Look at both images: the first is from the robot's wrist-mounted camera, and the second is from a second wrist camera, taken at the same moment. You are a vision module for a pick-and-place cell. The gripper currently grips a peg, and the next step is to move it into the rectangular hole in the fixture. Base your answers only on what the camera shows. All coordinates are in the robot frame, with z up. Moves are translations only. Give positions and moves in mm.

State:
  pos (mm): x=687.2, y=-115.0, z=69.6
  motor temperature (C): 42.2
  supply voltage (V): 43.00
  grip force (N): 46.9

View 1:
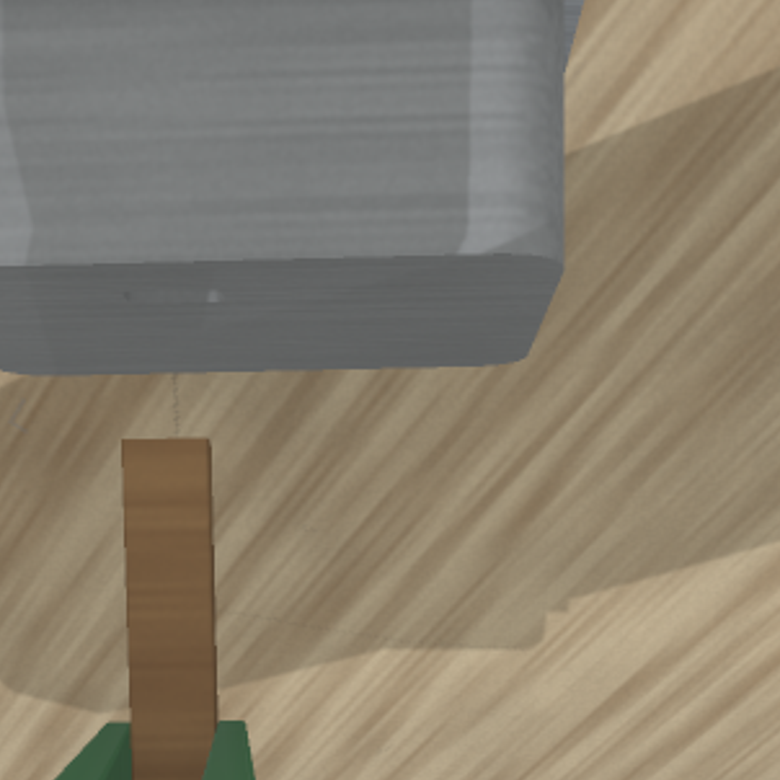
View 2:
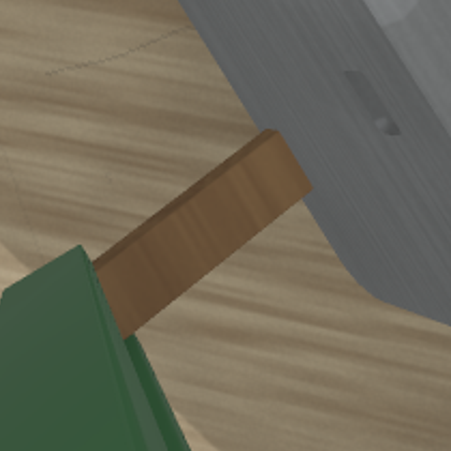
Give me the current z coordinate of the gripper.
69.6

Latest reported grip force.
46.9 N
